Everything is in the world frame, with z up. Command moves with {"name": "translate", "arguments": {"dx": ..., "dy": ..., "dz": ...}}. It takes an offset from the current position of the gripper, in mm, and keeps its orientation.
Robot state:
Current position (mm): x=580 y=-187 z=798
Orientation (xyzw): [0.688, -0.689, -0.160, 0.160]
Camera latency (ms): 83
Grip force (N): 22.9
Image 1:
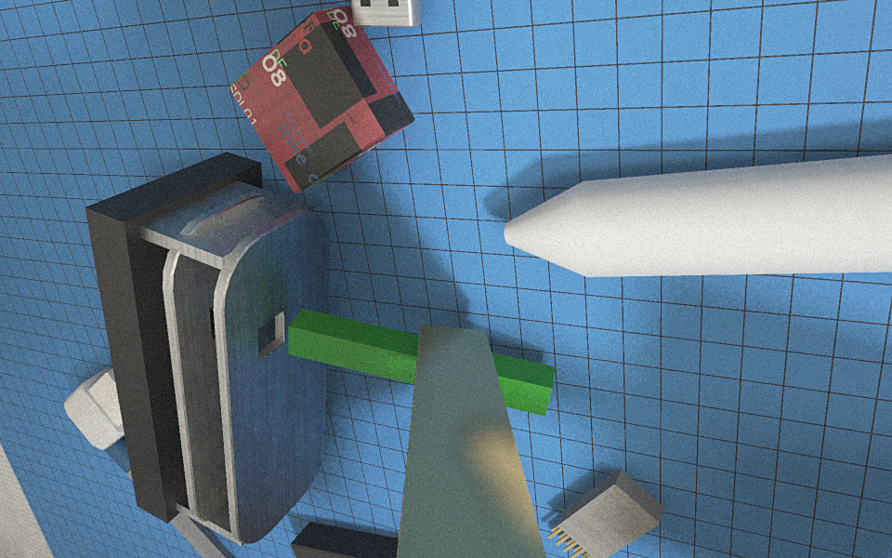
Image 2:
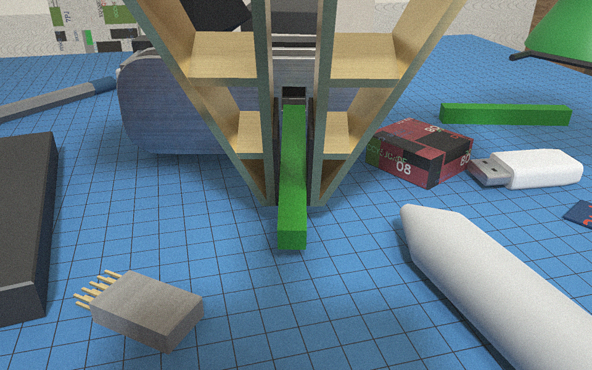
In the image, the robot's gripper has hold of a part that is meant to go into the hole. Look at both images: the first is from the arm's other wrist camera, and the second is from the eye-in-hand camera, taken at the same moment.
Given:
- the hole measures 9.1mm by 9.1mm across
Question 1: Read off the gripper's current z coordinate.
798

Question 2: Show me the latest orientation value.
[0.688, -0.689, -0.160, 0.160]

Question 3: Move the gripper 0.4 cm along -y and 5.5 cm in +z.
{"name": "translate", "arguments": {"dx": 0, "dy": -4, "dz": 55}}
